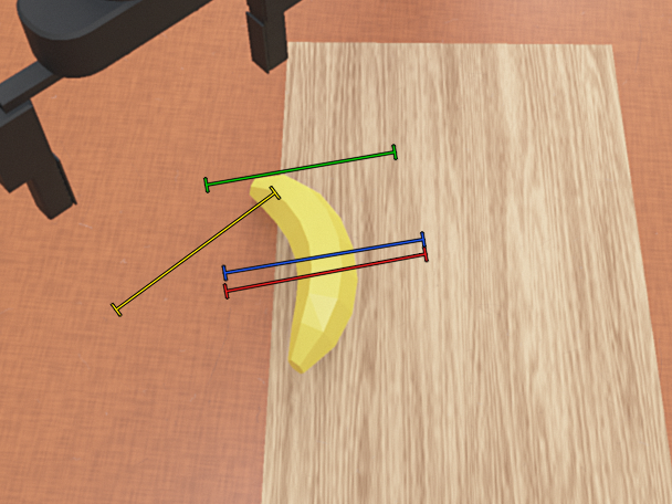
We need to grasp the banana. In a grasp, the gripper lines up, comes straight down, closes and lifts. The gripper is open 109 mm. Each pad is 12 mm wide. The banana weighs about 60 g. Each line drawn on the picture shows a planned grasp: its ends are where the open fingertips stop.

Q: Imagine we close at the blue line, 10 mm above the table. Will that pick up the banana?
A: Yes
